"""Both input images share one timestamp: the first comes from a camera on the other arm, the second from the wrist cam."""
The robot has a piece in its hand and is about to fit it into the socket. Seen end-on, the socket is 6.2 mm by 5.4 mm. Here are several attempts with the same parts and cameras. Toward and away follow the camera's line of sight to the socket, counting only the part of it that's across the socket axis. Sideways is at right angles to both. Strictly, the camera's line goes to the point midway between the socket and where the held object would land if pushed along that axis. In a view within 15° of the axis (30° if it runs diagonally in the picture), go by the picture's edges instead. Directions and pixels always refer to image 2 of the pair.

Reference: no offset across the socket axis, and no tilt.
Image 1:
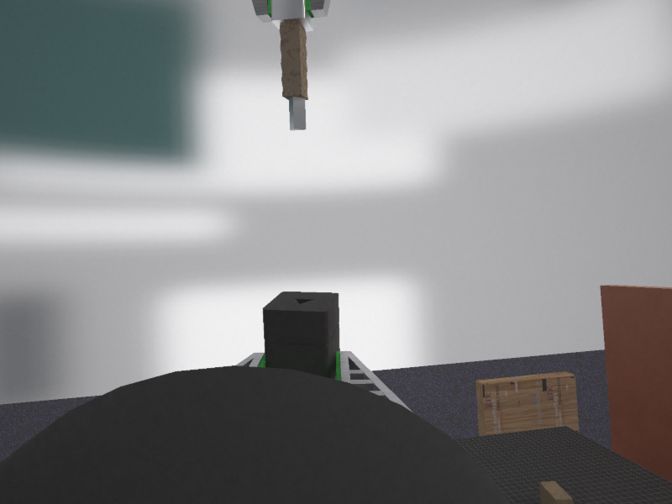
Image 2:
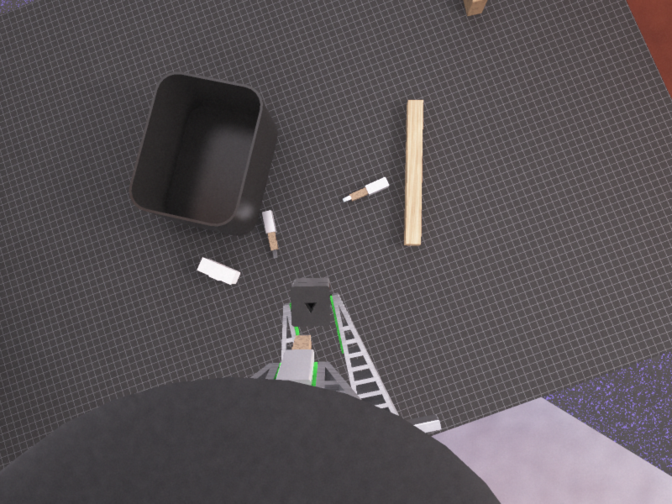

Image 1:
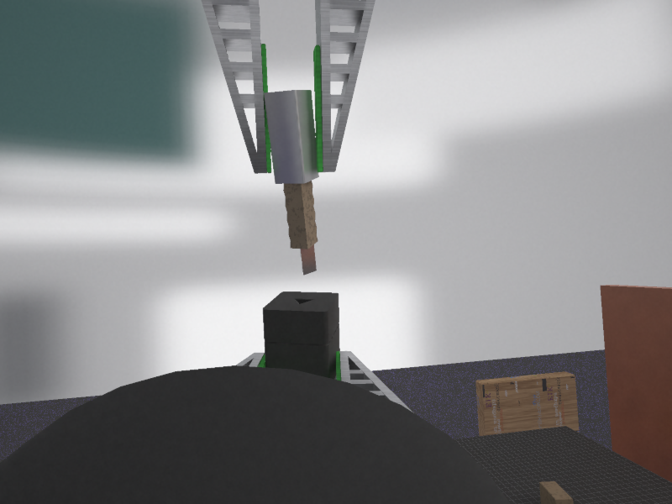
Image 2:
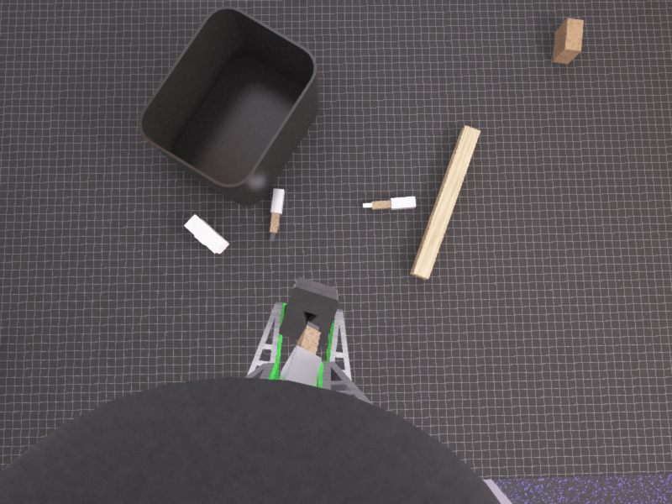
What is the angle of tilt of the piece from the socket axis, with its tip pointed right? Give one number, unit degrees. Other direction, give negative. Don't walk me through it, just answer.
3
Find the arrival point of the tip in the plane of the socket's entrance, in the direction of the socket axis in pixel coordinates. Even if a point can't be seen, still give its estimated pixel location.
(312, 320)

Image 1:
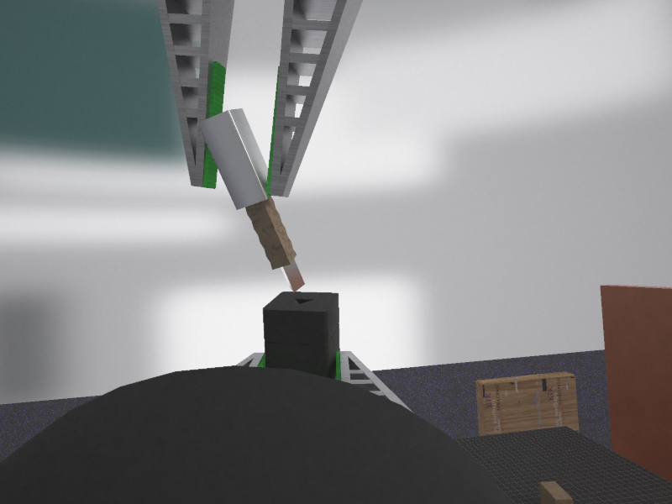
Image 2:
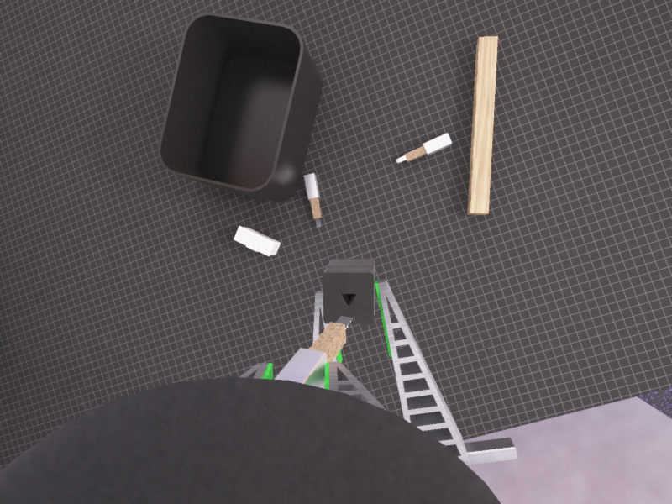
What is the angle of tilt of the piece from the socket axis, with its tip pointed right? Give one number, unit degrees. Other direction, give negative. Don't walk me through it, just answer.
14
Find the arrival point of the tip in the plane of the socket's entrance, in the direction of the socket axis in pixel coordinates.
(348, 314)

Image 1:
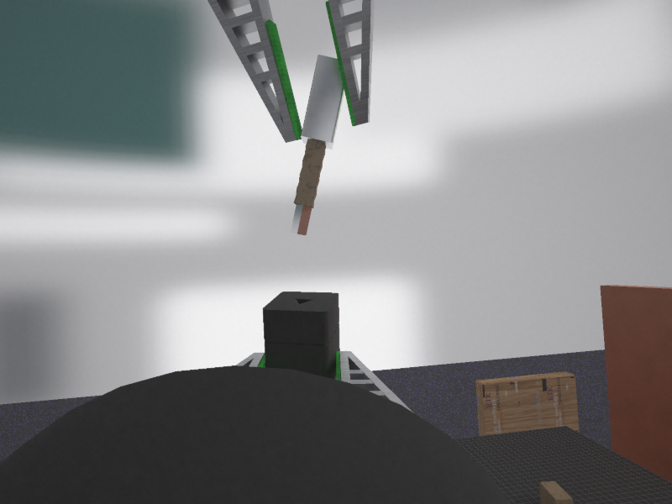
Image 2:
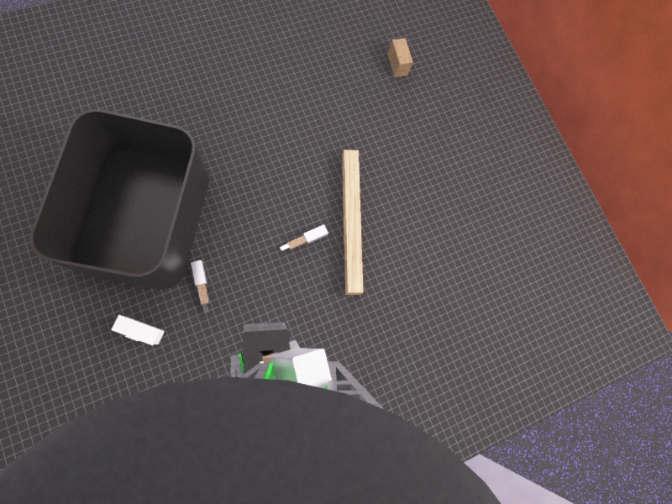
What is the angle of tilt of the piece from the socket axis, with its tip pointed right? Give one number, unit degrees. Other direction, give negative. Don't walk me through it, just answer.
-12
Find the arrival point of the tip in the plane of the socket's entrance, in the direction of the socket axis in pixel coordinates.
(264, 353)

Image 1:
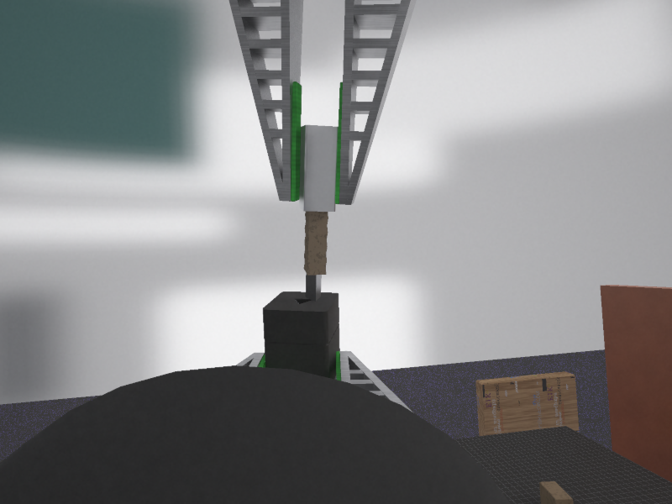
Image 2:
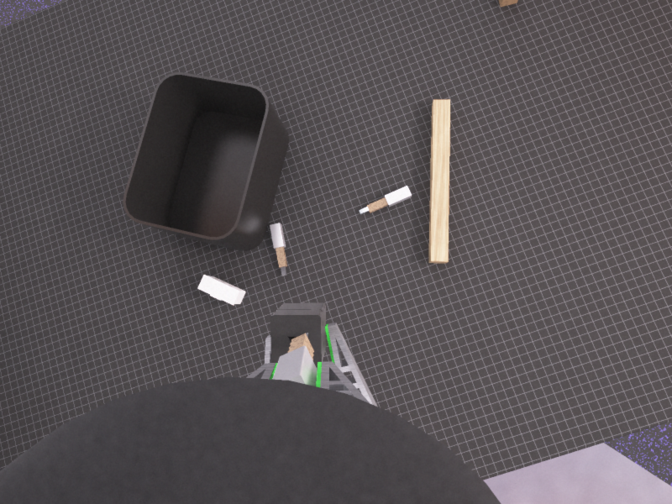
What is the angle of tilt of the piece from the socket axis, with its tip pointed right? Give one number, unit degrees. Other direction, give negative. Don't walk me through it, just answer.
-5
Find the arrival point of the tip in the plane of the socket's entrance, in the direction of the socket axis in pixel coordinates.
(304, 337)
